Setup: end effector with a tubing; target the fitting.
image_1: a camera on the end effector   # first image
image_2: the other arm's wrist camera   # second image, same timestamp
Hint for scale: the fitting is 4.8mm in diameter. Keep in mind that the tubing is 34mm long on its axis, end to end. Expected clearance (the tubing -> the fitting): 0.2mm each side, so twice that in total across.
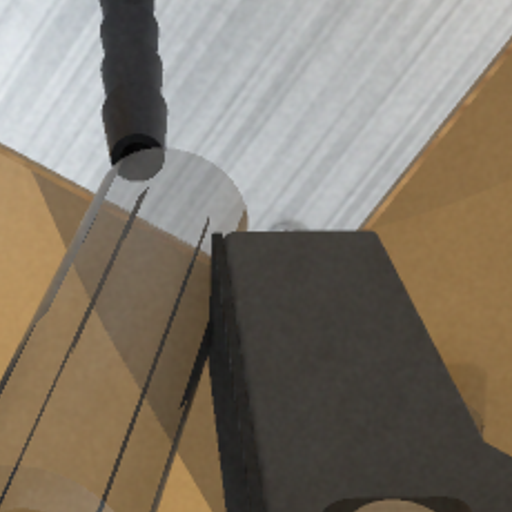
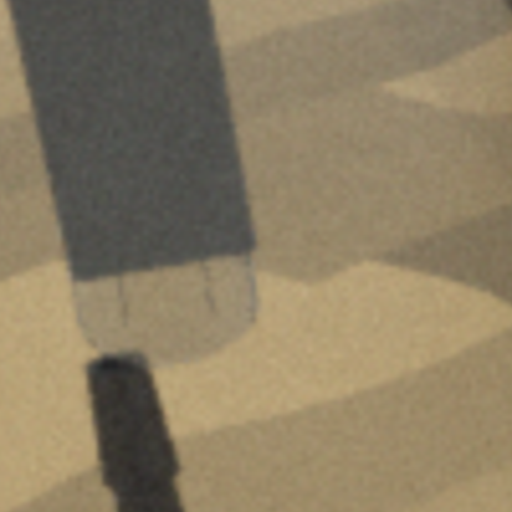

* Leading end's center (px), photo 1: (172, 214)
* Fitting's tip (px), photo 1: (137, 157)
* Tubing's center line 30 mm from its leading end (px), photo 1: (53, 500)
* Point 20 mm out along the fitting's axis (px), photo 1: (147, 320)
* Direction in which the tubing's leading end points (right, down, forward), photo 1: [0.24, -0.48, 0.85]
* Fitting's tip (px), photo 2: (116, 362)
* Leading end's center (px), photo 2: (169, 315)
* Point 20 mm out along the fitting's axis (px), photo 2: (37, 19)
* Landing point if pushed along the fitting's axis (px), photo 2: (174, 338)
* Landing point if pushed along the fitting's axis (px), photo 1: (171, 204)

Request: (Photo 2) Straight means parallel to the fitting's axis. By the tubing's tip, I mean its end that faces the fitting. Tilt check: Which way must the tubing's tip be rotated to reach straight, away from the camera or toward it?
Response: The tip must be rotated 15° toward the camera.

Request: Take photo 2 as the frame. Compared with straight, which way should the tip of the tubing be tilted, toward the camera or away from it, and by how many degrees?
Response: Toward the camera, 15°

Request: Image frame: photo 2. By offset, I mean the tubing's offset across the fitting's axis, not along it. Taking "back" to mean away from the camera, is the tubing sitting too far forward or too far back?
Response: too far back

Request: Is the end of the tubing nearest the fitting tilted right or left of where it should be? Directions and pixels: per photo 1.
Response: right
